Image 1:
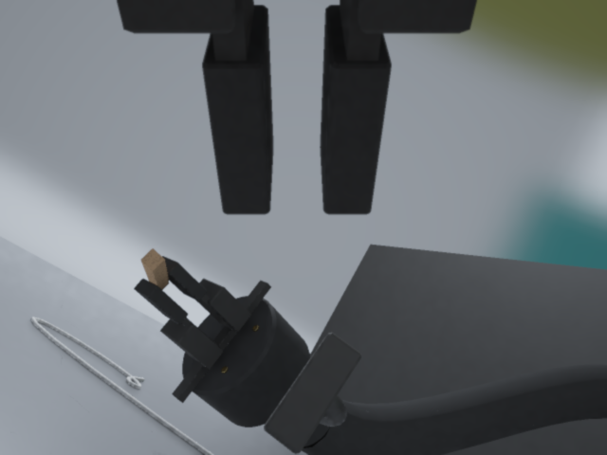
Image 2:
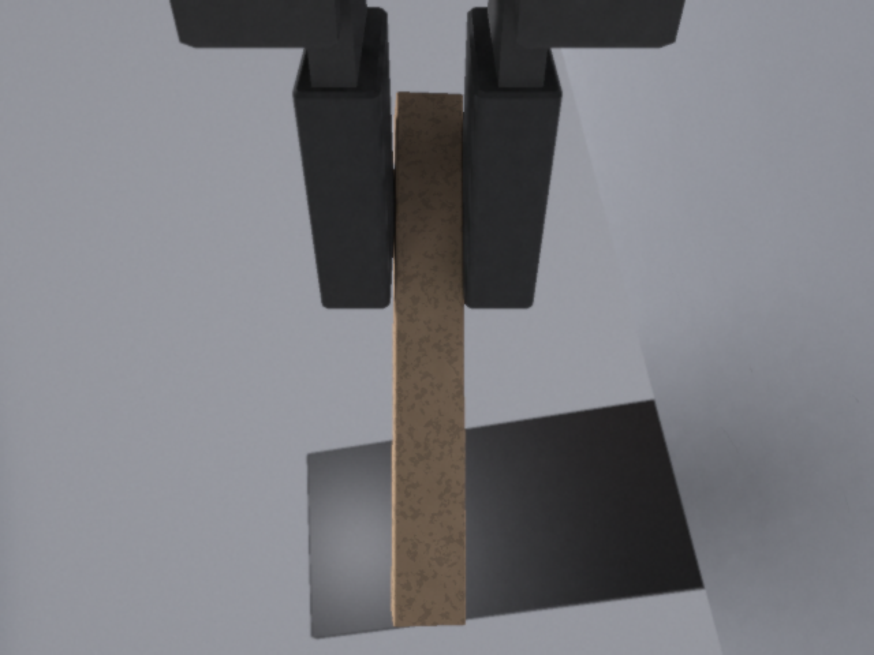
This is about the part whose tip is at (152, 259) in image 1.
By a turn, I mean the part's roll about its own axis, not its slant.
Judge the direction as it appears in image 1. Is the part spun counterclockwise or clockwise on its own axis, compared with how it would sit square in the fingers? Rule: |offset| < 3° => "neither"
Clockwise

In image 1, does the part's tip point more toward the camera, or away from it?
Toward
